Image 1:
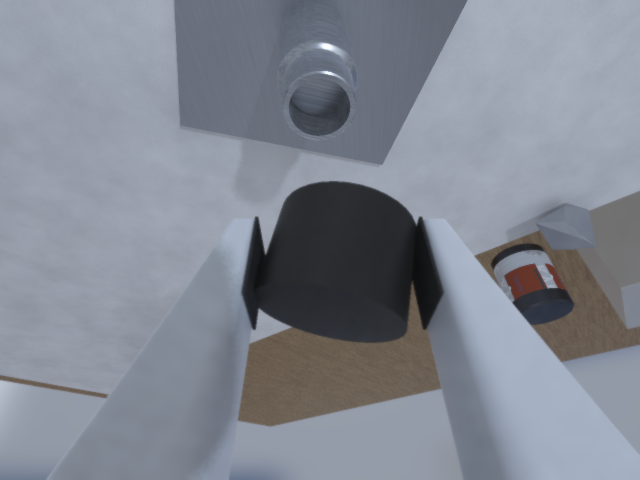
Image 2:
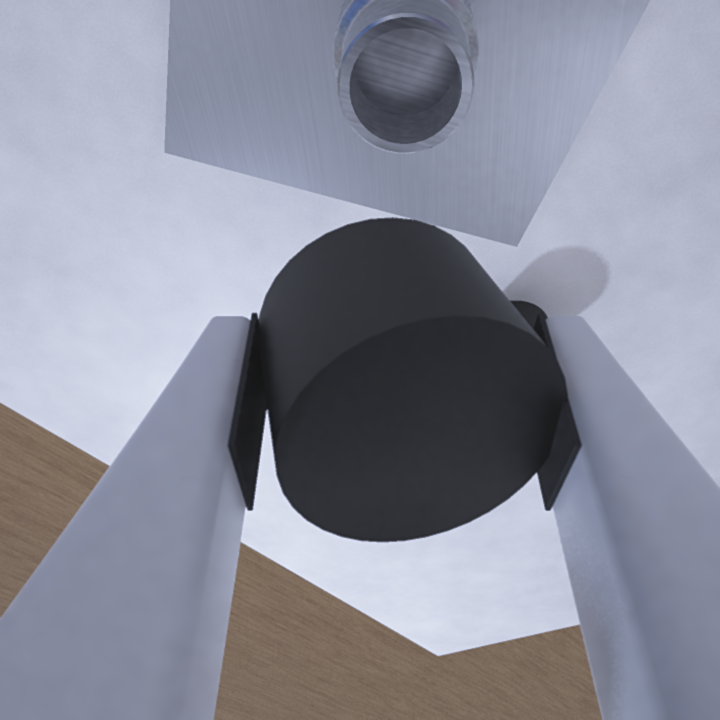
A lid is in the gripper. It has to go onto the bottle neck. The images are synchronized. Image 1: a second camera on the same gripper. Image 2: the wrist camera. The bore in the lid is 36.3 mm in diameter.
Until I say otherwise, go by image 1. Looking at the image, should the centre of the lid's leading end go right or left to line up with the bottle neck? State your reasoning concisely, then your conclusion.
Leading end at [347, 225], bottle neck at [319, 109]
Gap along the axis ≈ 79.7 mm
Pushed straight on, it lands at [330, 88]
Its miss has a component of 12.5 px right
Scale that way ≈ 2.22 px/mm
Offset = 12.5 / 2.22 = 5.6 mm
Final answer: left

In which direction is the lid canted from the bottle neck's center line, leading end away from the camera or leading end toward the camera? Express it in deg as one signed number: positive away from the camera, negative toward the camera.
-6

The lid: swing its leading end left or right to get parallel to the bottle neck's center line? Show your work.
Leading end at [347, 225]
20 mm back along its center line: [333, 287]
If it were straight, that would be at [354, 283]
The difference has a component of 20.9 px left
At about 3.8 px/mm, that's 20.9 / 3.8 = 5.5 mm
Its rear end leans asin(5.5 / 20) = 16° that way, so its leading end points right
Final answer: left

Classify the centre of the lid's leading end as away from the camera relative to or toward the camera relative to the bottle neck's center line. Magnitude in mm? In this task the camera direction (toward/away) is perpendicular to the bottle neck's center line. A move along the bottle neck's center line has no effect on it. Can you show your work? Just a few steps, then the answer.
Image 1: leading end at [347, 225], bottle neck at [319, 109]
Image 2: leading end at [376, 327], bottle neck at [405, 89]
Let g be the gap along the axis, d the offset away from image 1's camera, and s the offset to the right in image 1
s ≈ 5.7 mm
In image 1 it looks 32.8 mm out along the axis: 0.51 g + 0.86 d - 0.03 s = 32.8
In image 2 it looks 36.7 mm out along the axis: 0.35 g - 0.94 d + 0.05 s = 36.7
Solving: g = 79.8 mm, d = -9.0 mm
Final answer: toward, 9.0 mm
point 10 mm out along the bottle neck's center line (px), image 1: [320, 121]
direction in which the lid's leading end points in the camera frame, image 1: [0.22, -0.84, 0.49]
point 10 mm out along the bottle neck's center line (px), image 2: [405, 105]
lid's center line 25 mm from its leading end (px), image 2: [419, 427]
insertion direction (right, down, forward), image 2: [0.05, -0.70, 0.72]
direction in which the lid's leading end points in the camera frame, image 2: [-0.22, -0.58, 0.79]
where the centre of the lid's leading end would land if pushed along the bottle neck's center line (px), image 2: [386, 127]

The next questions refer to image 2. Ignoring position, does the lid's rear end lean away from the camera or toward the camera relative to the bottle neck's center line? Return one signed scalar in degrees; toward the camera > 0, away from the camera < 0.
8

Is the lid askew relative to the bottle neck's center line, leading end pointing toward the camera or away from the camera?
away

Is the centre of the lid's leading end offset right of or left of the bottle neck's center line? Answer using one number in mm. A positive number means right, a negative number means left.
-4.7

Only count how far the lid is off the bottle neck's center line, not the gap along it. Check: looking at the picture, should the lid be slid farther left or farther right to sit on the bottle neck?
Farther right
